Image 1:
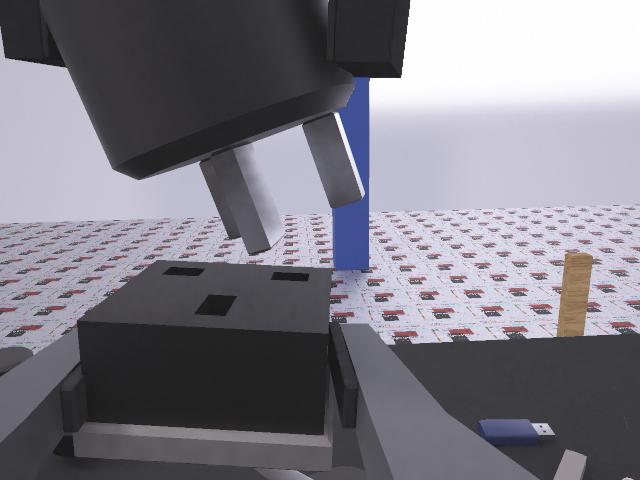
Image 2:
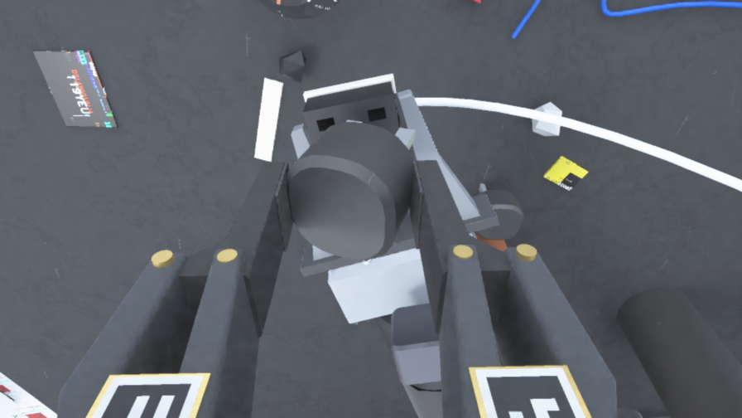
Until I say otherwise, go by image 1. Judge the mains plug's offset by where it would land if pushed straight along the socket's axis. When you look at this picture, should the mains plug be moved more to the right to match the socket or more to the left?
left

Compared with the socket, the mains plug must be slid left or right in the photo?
Left

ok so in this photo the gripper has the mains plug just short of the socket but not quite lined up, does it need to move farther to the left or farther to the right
farther to the left

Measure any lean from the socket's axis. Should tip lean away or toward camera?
away

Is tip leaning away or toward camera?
toward

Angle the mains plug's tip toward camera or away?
away

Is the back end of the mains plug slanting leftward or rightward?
It slants leftward.

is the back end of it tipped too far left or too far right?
left

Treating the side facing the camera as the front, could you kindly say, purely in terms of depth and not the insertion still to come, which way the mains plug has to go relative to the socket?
Toward the back

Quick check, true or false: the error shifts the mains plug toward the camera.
True
